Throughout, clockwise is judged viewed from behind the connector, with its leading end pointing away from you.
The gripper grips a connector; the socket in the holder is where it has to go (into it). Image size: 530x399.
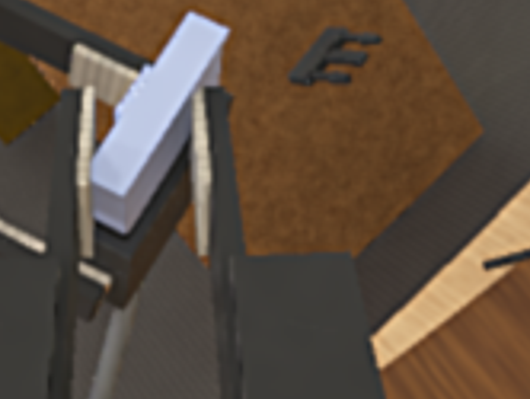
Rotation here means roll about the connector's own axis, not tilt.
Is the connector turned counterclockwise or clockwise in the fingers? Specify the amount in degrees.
clockwise, 30°
